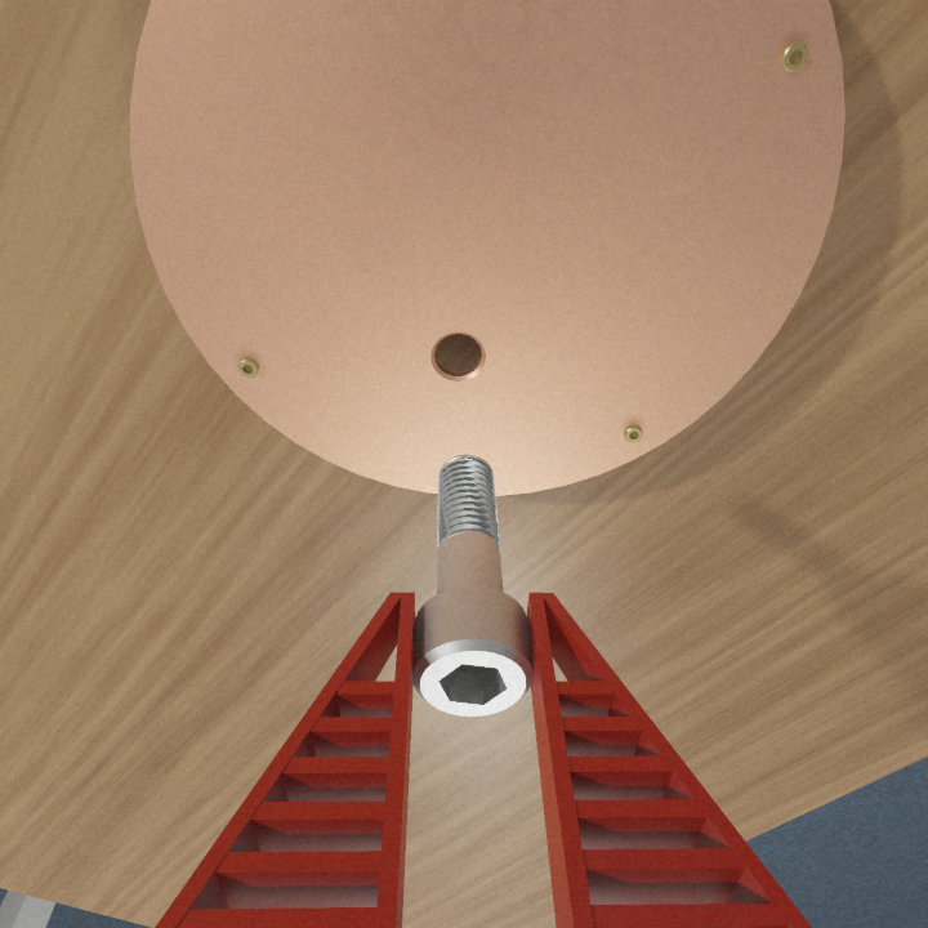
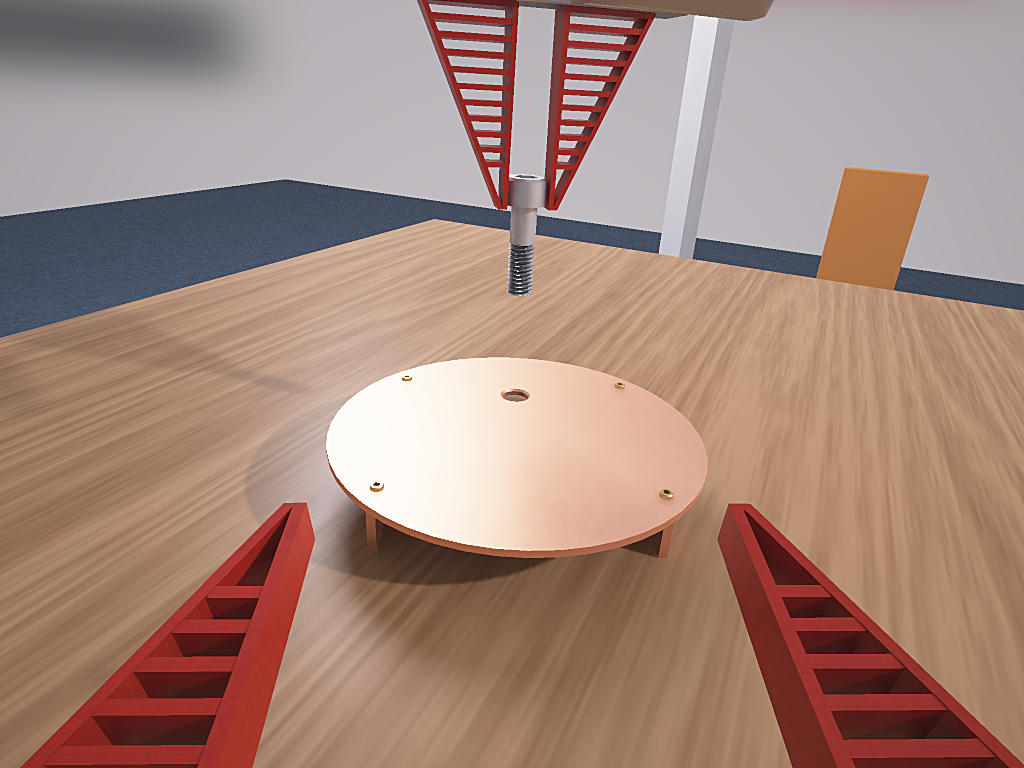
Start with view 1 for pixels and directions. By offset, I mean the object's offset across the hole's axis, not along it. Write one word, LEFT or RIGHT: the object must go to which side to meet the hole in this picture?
LEFT

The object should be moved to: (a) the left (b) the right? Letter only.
a
